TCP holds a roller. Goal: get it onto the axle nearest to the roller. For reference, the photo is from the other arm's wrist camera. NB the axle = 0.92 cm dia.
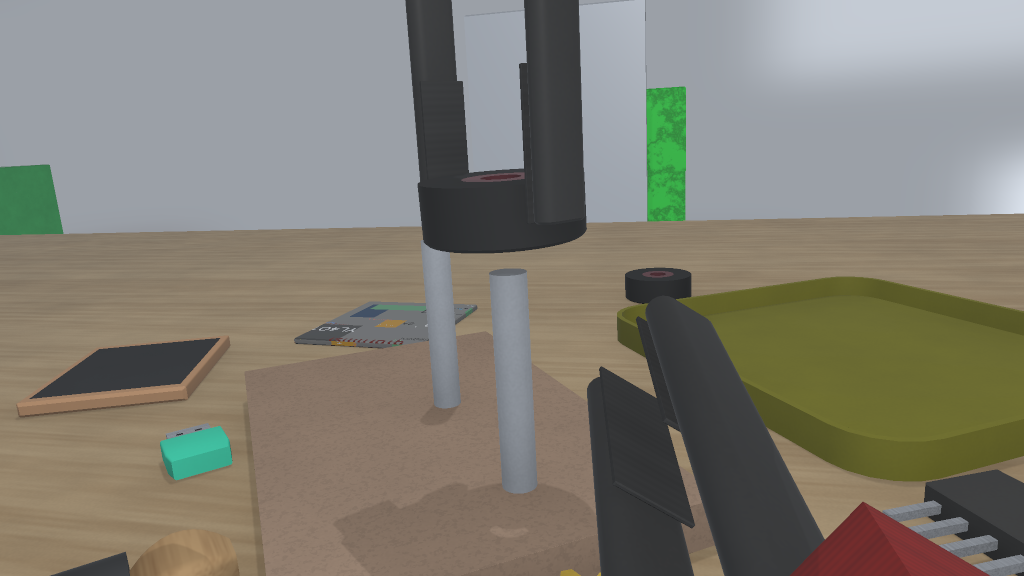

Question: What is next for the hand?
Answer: It's lined up and straight, so slide it straight on.
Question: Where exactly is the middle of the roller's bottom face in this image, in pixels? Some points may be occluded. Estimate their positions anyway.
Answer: (505, 236)
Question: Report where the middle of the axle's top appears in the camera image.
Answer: (508, 272)
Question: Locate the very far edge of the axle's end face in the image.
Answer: (507, 268)
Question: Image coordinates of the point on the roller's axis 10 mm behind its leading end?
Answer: (502, 195)
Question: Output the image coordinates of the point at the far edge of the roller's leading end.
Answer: (504, 223)
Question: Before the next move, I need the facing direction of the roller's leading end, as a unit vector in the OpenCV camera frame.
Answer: [0.07, 0.96, 0.25]
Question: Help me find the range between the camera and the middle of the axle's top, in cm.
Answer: 16.8 cm
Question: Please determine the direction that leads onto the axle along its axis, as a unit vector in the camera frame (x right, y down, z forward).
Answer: [0.05, 0.97, 0.22]
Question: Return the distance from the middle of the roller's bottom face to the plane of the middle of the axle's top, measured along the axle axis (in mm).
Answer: 8.8
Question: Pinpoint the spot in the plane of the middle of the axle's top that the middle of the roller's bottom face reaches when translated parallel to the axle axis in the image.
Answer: (507, 272)
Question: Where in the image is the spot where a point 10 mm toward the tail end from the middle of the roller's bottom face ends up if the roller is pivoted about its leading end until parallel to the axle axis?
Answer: (502, 195)
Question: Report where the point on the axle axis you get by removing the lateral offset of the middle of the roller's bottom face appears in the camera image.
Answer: (506, 236)
